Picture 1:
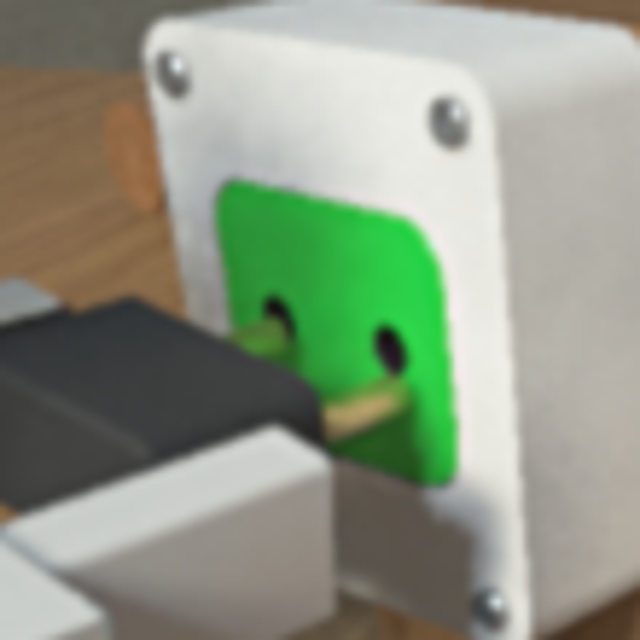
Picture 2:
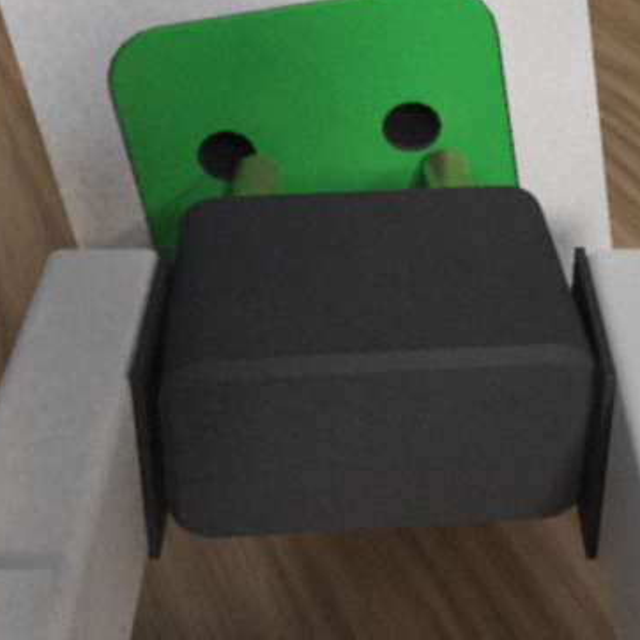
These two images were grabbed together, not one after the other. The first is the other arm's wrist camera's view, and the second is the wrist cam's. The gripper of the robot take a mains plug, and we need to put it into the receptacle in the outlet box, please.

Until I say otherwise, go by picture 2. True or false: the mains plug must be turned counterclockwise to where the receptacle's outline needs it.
True
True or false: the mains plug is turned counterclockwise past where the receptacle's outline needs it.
False
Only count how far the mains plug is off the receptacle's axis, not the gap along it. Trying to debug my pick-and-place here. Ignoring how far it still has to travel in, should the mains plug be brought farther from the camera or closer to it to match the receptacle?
Closer
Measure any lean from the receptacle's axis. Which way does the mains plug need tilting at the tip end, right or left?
Right
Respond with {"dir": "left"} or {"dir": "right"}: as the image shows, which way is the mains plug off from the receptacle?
{"dir": "right"}
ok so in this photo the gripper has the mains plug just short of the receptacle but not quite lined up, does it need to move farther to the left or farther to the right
farther to the left
